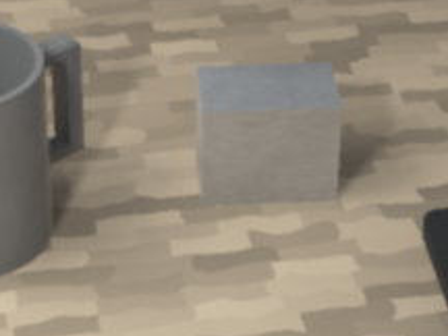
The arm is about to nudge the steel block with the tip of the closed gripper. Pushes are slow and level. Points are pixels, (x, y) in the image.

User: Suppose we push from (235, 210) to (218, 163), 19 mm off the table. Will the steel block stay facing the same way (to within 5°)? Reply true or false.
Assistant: false
